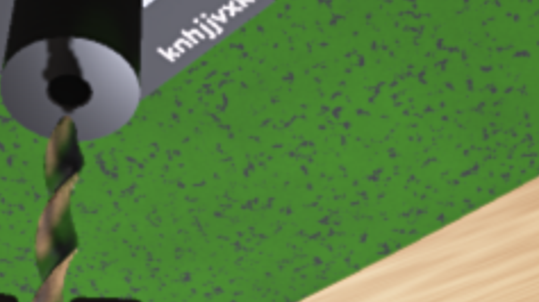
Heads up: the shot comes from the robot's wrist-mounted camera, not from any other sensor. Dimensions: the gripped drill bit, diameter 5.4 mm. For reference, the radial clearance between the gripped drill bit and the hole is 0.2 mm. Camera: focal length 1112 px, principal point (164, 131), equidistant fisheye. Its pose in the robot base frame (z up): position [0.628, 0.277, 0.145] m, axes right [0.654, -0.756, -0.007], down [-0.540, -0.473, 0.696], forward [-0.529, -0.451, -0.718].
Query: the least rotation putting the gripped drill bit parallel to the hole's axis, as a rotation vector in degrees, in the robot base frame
[0, 0, 0]
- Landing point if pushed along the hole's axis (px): (69, 112)
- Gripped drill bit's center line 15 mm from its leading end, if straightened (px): (59, 213)
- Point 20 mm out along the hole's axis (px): (58, 202)
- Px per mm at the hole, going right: 7.5
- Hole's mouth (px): (69, 91)
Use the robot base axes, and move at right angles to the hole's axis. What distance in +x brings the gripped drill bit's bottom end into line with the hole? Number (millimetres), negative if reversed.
3
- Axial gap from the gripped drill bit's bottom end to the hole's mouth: 3 mm
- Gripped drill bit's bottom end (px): (67, 129)
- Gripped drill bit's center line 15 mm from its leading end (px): (59, 213)
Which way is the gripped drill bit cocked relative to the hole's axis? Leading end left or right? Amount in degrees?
0°
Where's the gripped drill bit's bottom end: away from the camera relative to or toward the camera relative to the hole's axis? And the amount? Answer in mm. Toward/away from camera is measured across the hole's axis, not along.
4 mm away
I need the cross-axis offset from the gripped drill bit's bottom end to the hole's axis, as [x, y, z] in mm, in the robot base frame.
[2.9, 2.3, 0.0]
